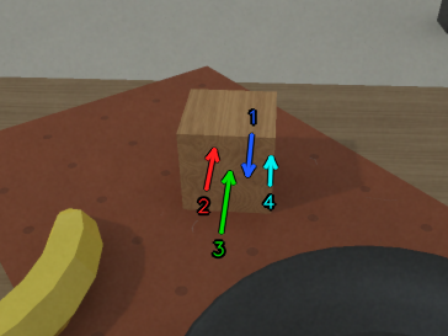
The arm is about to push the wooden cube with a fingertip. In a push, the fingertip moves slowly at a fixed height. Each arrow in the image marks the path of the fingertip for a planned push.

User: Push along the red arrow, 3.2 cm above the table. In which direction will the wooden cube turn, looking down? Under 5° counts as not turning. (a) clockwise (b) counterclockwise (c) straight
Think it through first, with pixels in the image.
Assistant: The push goes from [206, 188] to [214, 149].
In the image, it goes mostly up.
The center of mass is at [230, 150].
The push's line passes left of the center of mass.
Pushing up, left of the center of mass, turns it clockwise.
Answer: a
